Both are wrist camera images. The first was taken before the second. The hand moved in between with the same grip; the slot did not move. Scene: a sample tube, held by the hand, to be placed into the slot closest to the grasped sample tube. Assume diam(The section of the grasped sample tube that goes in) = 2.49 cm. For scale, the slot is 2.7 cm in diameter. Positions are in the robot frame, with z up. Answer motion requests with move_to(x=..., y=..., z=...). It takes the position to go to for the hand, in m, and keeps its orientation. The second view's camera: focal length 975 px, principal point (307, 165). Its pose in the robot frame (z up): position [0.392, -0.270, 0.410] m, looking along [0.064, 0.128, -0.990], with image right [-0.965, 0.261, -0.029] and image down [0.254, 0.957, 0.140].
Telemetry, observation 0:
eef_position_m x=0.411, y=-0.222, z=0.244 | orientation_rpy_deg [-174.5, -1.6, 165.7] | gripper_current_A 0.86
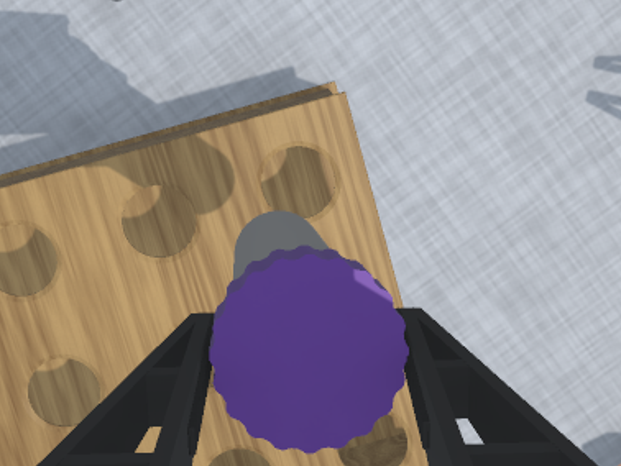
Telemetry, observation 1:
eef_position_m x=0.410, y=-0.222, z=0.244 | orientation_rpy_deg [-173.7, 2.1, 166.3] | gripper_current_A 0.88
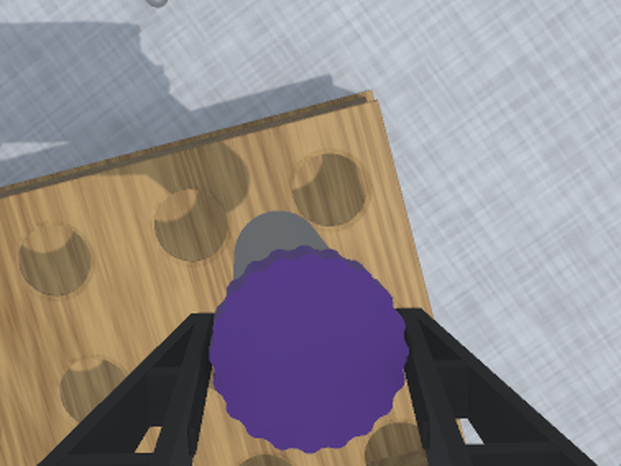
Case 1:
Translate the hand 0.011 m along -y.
move_to(x=0.410, y=-0.233, z=0.244)
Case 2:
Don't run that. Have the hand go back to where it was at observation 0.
move_to(x=0.411, y=-0.222, z=0.244)
